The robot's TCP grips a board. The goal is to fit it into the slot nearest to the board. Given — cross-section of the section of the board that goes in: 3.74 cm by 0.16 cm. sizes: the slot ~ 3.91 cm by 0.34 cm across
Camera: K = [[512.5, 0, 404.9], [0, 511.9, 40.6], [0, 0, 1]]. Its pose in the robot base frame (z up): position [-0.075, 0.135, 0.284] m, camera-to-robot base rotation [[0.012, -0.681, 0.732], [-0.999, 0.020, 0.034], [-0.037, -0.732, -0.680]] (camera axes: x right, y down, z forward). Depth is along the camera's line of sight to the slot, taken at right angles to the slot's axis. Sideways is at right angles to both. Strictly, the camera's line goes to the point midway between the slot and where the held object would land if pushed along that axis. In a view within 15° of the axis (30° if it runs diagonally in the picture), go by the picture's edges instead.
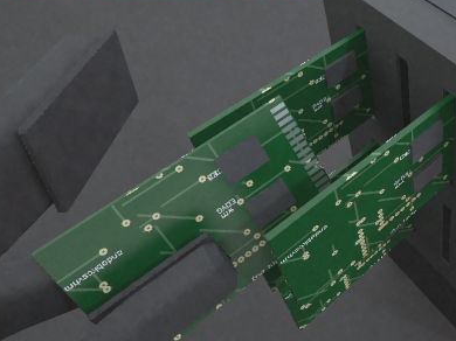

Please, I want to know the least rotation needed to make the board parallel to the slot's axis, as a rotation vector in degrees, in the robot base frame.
[4, 4, 4]
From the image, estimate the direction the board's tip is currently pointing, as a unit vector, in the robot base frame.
[0.63, -0.77, 0.09]
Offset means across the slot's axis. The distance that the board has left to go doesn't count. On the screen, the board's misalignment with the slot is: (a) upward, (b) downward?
(a) upward
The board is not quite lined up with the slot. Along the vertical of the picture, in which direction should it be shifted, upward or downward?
Downward
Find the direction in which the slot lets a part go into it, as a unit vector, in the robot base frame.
[0.69, -0.73, 0.00]
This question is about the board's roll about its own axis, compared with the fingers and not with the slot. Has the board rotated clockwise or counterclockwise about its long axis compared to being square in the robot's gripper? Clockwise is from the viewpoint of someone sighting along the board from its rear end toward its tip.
counterclockwise
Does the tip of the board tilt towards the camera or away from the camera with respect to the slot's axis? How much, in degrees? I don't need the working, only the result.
6.4 degrees towards
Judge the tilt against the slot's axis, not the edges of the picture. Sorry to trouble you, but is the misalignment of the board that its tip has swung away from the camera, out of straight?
No
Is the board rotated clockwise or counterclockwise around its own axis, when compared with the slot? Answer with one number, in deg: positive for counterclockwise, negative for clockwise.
27.1
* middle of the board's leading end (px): x=314, y=154
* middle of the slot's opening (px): x=404, y=107
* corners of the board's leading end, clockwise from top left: x=279, y=94, x=281, y=96, x=346, y=208, x=344, y=205
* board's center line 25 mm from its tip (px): x=226, y=216
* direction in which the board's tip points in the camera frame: [0.77, -0.51, 0.38]
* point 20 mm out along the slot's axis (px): x=350, y=147
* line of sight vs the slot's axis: 65.7 degrees
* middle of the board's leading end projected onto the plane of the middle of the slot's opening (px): x=399, y=93
